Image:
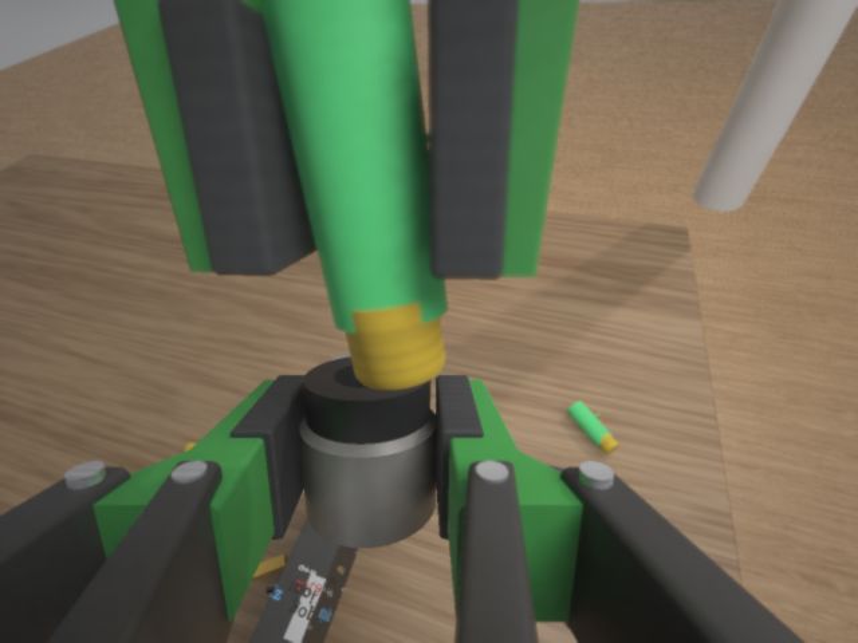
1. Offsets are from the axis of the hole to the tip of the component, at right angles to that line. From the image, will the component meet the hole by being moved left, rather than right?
Yes
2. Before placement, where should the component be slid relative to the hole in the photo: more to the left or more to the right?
It should be slid more to the left.
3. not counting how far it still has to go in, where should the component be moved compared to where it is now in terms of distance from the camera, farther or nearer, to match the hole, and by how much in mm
farther, 29.4 mm
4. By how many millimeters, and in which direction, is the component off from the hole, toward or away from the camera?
29.4 mm toward the camera
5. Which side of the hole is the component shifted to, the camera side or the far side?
The camera side, 29.4 mm.
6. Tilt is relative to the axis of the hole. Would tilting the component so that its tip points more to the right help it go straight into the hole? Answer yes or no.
no
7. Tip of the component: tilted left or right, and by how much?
Right by 9°
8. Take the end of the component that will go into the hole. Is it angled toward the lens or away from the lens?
Away from the lens
